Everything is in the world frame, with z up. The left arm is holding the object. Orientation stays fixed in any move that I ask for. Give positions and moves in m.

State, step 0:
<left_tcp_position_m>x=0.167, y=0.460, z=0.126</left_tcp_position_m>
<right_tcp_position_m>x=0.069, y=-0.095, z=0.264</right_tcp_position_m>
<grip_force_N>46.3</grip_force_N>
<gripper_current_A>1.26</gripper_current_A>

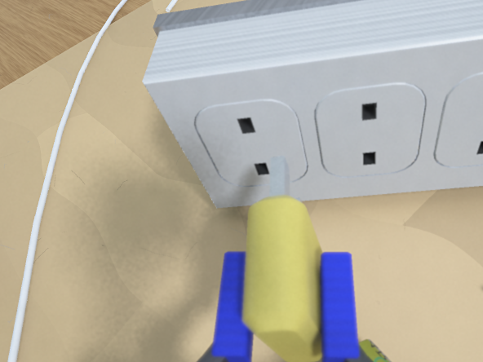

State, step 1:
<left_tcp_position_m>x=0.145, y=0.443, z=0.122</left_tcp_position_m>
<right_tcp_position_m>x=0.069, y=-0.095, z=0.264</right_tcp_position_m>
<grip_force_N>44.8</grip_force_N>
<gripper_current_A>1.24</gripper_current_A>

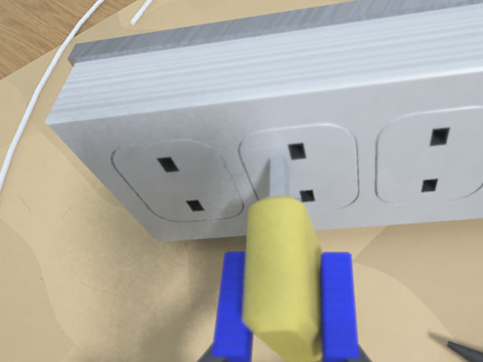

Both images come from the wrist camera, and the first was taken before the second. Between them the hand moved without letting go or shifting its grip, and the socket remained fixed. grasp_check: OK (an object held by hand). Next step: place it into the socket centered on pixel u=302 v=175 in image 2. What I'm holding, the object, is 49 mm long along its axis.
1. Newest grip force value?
44.8 N

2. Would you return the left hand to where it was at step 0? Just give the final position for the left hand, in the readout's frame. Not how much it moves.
x=0.167, y=0.460, z=0.126
